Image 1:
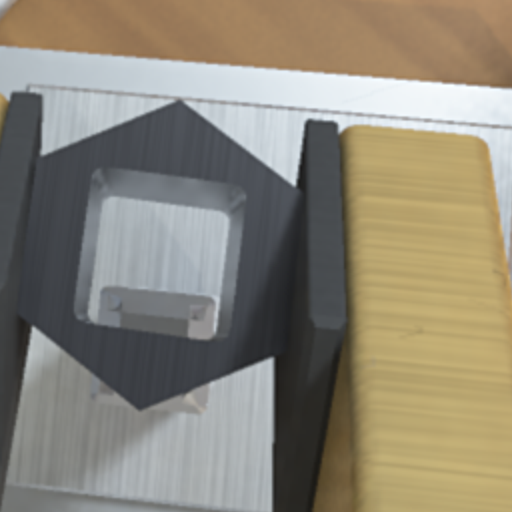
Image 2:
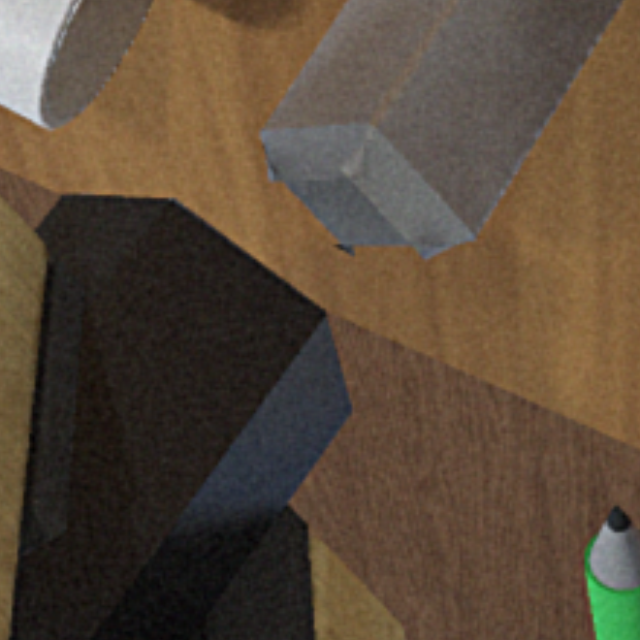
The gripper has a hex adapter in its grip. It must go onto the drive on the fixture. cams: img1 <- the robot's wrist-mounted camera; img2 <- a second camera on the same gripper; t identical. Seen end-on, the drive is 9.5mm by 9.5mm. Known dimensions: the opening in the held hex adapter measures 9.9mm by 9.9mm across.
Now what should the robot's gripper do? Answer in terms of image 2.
Tilt the hex adapter's back end 3° right, pivoting on its leading end. Turn it 2° counterclockwise, as seen from its back end. Move the hex adapter 3.6 mm right and 5.4 mm to the near side. Then guide it straight on.
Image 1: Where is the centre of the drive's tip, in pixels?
[151, 350]
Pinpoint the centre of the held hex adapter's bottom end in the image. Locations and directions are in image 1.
[158, 267]
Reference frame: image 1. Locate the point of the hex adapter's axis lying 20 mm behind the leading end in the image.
[159, 256]
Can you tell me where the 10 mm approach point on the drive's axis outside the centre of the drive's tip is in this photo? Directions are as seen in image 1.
[145, 354]
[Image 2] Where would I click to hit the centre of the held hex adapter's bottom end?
[210, 297]
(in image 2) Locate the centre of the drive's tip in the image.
[346, 213]
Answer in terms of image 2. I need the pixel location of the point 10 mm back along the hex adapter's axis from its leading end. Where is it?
[106, 436]
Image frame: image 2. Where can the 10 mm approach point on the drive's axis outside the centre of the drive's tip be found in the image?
[250, 361]
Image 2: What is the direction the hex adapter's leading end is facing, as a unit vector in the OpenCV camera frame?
[0.61, -0.75, 0.28]
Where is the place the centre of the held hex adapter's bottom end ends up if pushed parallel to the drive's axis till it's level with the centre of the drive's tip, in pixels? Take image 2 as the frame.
[266, 212]
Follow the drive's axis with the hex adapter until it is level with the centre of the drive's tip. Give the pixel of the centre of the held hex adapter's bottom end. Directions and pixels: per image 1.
[162, 268]
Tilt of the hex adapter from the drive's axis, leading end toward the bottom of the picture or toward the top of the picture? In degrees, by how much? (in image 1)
Down, 1°
